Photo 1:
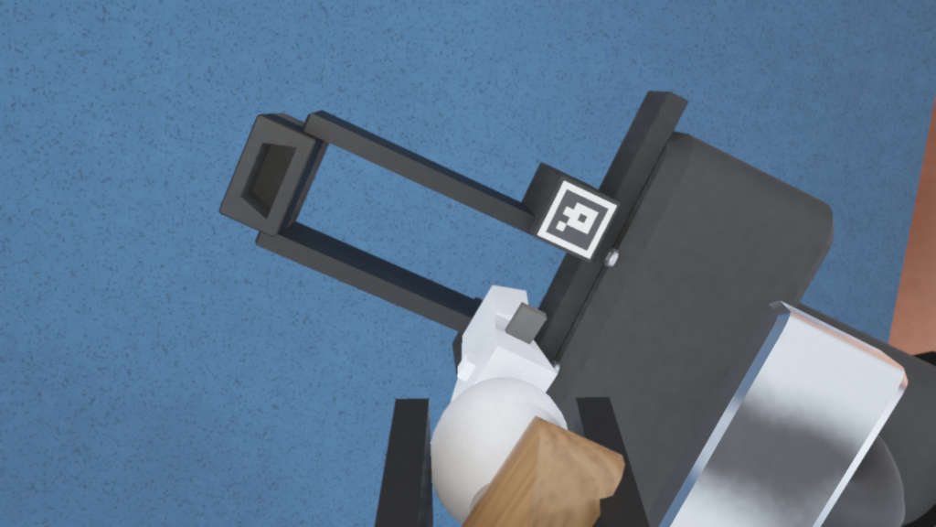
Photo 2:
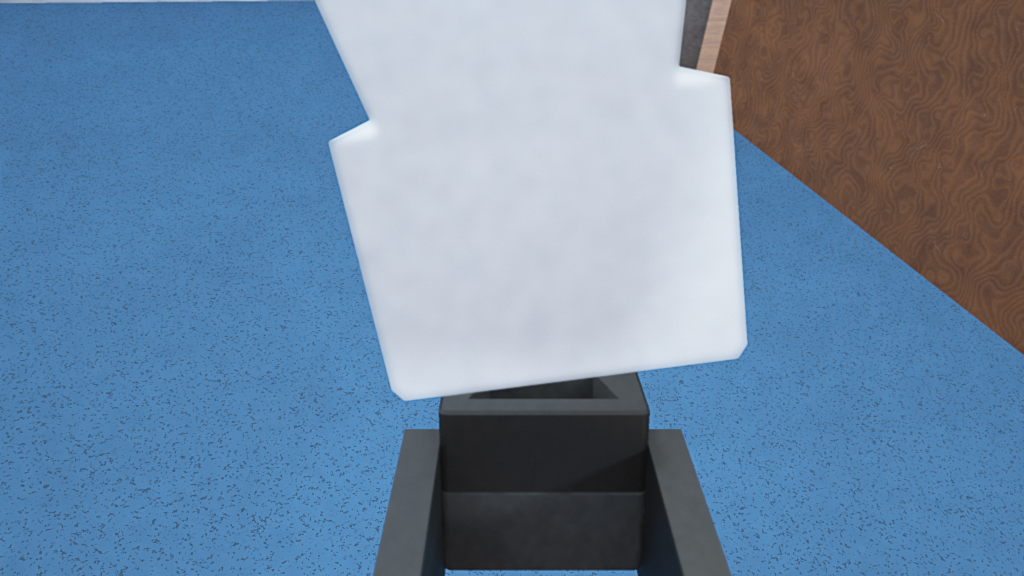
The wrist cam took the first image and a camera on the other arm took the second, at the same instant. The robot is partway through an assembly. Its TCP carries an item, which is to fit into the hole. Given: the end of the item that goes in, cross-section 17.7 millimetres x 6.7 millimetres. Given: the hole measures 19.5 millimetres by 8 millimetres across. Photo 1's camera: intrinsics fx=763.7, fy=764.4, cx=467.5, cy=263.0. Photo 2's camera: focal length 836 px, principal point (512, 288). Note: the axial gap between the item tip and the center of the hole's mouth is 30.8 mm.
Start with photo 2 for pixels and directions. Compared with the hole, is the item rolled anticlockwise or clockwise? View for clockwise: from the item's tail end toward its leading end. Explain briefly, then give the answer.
Across its leading end, its midline runs from (416, 369) to (721, 329)
Matched to the hole, that would run from (415, 372) to (720, 326)
So it's rolled about 3° clockwise
So: Clockwise

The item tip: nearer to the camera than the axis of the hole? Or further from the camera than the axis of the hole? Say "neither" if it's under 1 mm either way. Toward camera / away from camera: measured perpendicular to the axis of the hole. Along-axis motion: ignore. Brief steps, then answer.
Photo 2: leading end at (566, 350), hole at (542, 385)
Photo 1: leading end at (491, 316), hole at (266, 176)
Let g be the gap along the axis, d the offset away from photo 2's camera, and s the offset to the right in photo 2
s ≈ 1.8 mm
In photo 2 it looks 1.9 mm out along the axis: 0.9 g + 0.43 d = 1.9
In photo 1 it looks 44.0 mm across the axis (down is positive): -0.75 d - 0.66 s = 44.0
Solving: g = 30.9 mm, d = -60.3 mm
So: Nearer

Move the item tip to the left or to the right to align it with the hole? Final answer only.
Left

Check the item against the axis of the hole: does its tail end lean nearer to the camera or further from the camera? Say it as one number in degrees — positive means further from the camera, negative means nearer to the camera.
-4

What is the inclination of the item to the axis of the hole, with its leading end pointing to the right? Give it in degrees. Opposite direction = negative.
9

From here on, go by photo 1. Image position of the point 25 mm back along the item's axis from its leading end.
(494, 377)

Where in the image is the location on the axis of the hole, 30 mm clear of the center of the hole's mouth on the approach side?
(230, 190)

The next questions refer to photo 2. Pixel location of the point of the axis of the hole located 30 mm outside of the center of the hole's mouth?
(545, 161)

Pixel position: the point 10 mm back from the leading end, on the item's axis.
(537, 170)

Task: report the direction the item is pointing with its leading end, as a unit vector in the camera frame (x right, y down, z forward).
[0.17, 0.91, 0.38]

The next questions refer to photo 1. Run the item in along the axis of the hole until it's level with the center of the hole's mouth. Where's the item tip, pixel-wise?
(486, 282)

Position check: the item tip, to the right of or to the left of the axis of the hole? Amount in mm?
53.7 mm right

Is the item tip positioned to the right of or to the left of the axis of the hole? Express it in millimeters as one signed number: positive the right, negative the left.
53.7
